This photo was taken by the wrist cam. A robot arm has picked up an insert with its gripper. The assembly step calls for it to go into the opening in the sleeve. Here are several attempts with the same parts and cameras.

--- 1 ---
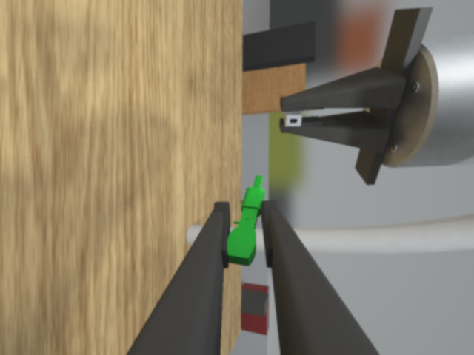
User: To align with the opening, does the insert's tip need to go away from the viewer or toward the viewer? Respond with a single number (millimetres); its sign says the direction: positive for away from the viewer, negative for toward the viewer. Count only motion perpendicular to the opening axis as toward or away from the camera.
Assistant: -13.8
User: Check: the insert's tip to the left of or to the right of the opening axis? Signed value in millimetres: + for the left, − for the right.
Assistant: 20.9
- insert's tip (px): (259, 176)
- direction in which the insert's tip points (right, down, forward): [0.22, -0.57, 0.79]

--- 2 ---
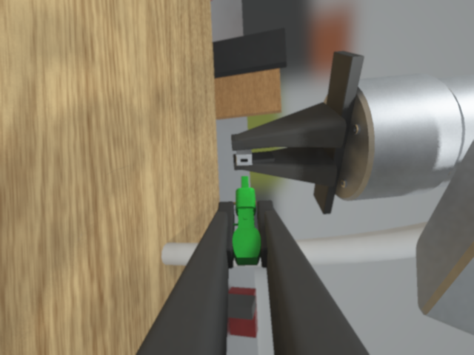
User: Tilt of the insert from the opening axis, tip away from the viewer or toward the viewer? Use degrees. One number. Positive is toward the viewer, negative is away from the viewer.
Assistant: 0
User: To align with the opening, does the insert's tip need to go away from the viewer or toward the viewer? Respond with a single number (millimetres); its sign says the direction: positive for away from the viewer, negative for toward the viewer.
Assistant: 0.0
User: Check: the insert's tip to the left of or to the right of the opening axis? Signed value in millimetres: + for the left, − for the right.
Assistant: 0.0
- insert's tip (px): (244, 177)
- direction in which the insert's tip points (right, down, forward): [0.01, -0.57, 0.82]

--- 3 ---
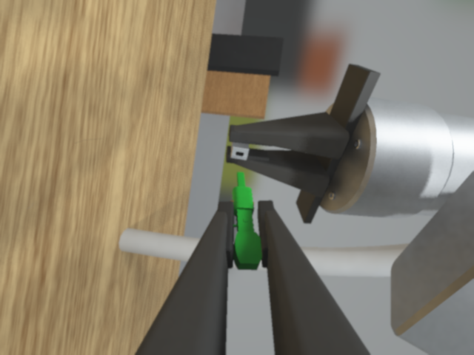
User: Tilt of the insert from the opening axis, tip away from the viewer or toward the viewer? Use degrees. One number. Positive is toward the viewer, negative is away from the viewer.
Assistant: 7
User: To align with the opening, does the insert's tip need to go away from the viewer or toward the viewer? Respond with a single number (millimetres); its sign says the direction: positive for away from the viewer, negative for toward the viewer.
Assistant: -3.9
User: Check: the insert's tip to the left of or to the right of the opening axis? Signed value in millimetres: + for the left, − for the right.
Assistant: -0.3
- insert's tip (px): (240, 173)
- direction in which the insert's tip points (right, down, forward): [-0.05, -0.66, 0.75]

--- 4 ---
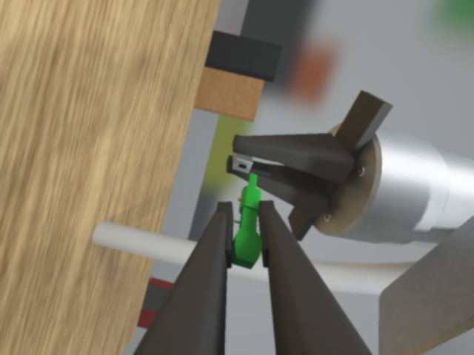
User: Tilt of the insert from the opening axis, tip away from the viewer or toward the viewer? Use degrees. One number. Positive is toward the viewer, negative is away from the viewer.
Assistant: 3
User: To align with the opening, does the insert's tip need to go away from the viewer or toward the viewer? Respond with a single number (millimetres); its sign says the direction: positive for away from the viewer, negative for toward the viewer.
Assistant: -2.1
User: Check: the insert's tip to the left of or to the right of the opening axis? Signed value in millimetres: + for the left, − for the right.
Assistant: -5.3
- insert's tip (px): (253, 175)
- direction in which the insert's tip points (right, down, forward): [0.12, -0.61, 0.78]

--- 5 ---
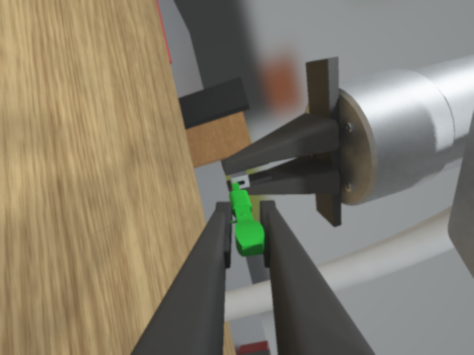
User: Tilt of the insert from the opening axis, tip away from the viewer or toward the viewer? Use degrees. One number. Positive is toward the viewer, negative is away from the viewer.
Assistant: 0
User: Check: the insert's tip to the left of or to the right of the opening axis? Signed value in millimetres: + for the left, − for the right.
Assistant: 3.1
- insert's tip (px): (235, 184)
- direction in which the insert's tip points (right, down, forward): [-0.12, -0.40, 0.91]

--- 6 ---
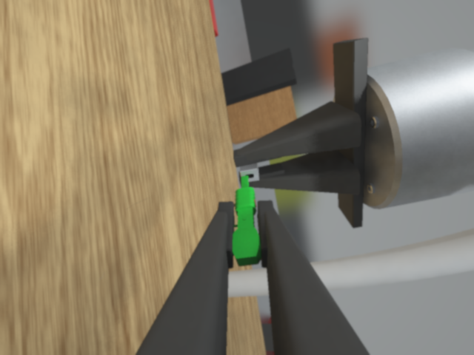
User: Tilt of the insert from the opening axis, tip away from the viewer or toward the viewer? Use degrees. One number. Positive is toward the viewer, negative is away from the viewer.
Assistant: 6
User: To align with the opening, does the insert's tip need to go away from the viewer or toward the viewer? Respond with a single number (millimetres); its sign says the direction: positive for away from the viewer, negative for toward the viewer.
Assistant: -0.4
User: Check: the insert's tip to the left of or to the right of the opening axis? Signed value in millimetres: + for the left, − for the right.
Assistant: 2.6
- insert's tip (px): (244, 177)
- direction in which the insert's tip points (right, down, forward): [0.01, -0.57, 0.82]
